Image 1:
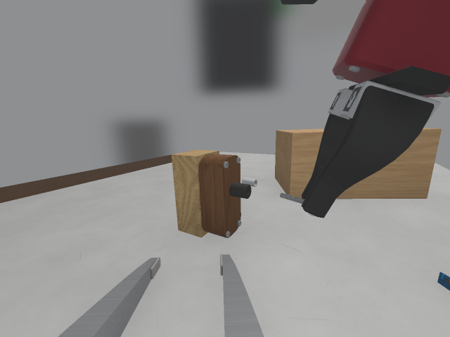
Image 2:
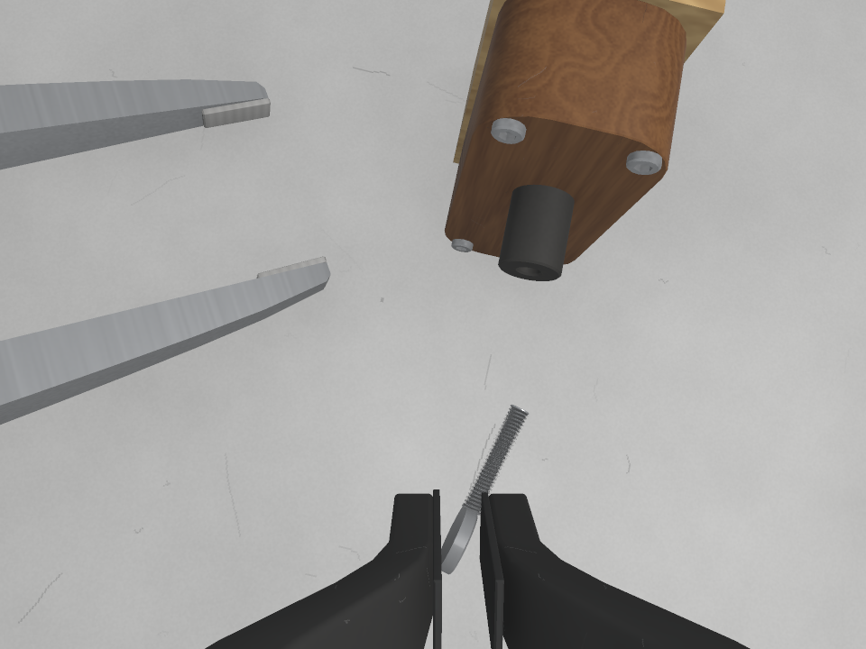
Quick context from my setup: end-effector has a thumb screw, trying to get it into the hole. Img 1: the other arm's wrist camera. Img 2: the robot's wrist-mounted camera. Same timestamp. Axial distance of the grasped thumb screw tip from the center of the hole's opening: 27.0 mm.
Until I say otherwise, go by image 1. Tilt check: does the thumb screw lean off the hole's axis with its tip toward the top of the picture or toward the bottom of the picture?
Up
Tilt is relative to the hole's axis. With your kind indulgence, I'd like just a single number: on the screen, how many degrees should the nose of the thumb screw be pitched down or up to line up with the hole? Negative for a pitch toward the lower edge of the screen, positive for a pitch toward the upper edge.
-8°
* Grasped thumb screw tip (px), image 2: (520, 408)
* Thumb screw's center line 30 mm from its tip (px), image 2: (449, 555)
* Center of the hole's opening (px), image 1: (248, 191)
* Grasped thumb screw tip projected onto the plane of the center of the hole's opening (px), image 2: (544, 274)
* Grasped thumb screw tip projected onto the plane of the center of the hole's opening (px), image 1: (250, 190)
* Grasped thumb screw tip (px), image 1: (280, 194)
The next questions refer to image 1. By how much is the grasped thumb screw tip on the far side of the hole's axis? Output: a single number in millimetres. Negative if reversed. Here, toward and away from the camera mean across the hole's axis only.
2.8
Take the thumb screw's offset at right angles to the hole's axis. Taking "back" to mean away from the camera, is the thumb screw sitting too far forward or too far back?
too far back
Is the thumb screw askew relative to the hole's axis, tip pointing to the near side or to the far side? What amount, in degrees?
Far side, 13°
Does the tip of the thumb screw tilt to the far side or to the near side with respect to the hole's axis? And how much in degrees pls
Far side, 13°
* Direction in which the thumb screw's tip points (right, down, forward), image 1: [-0.70, -0.18, 0.69]
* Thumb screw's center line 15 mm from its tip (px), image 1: (298, 200)
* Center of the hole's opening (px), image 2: (529, 271)
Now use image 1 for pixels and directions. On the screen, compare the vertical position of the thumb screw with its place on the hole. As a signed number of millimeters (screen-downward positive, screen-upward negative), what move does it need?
+1.4 mm
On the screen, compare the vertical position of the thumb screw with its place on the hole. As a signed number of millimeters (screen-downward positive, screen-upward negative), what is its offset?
-1.4 mm
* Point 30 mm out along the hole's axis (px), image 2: (500, 420)
